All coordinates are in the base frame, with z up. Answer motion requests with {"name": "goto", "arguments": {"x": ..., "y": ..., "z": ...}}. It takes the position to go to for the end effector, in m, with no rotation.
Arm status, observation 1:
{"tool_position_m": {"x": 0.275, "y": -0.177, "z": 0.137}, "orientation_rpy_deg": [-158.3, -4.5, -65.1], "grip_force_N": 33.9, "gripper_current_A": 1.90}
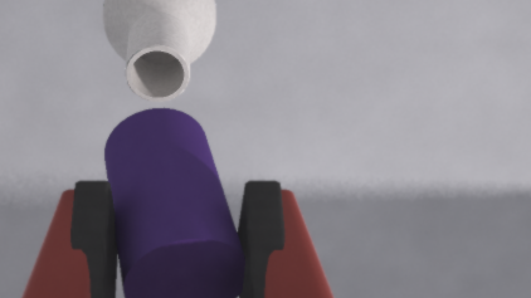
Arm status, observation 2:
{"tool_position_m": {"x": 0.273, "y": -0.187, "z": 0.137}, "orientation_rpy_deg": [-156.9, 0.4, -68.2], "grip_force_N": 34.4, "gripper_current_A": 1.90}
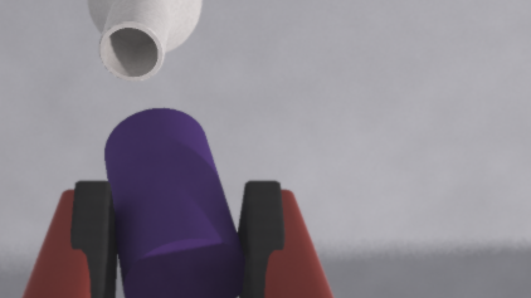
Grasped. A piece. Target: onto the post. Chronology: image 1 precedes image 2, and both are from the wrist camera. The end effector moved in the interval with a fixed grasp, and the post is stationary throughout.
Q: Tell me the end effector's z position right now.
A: 0.137 m
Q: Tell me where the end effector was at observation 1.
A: {"x": 0.275, "y": -0.177, "z": 0.137}
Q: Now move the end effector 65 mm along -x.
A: {"name": "goto", "arguments": {"x": 0.208, "y": -0.187, "z": 0.137}}
